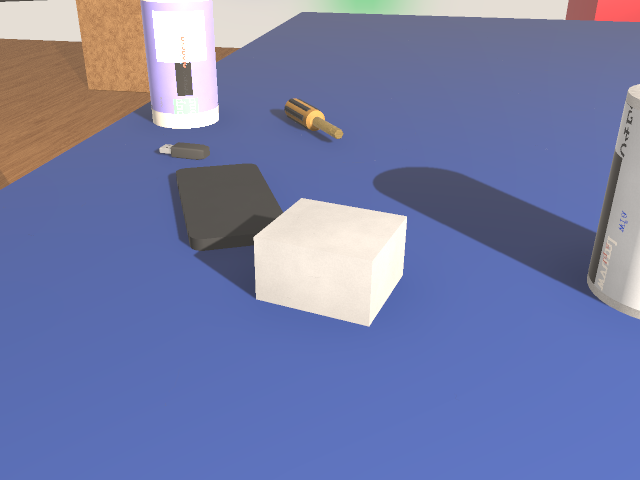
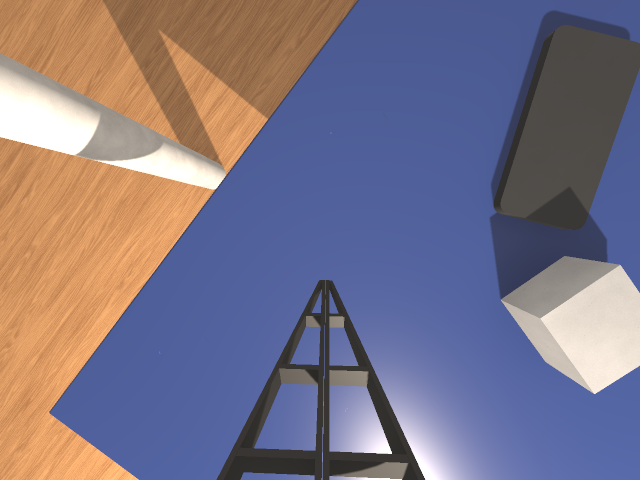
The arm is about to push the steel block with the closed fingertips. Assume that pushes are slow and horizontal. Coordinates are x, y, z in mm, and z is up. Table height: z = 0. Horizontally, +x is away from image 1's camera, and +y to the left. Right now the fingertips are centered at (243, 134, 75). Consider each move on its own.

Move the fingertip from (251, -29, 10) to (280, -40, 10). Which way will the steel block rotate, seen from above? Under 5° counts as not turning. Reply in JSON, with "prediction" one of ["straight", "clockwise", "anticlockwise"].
{"prediction": "straight"}

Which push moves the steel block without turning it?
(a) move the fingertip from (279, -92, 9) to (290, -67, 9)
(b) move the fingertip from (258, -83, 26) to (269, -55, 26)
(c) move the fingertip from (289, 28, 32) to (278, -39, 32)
(a)

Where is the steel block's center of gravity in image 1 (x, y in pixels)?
(332, 257)

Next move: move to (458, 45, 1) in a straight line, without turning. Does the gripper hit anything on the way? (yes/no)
yes

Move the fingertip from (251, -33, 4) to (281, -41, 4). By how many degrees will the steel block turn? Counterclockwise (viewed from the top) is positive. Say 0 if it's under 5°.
0

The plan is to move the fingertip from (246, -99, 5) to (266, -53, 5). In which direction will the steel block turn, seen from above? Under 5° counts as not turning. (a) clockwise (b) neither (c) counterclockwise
a
